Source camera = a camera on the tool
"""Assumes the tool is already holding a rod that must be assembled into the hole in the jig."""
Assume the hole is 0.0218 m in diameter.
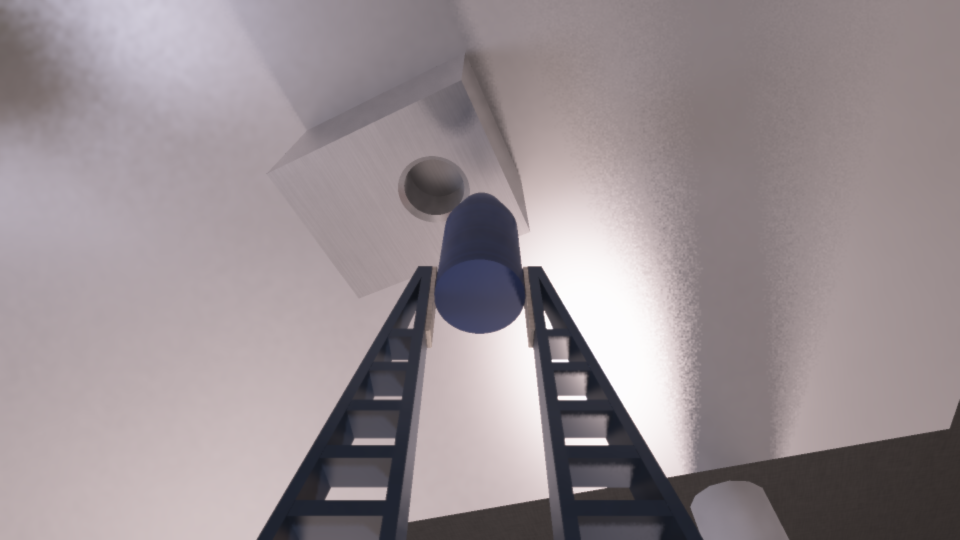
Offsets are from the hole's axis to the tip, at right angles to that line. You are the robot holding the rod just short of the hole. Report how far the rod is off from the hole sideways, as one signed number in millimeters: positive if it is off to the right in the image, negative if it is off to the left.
+16.6 mm
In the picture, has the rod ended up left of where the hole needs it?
No
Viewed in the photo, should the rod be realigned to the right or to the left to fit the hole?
Left
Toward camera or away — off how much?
4.7 mm toward the camera.
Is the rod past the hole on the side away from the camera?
No
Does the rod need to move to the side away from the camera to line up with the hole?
Yes
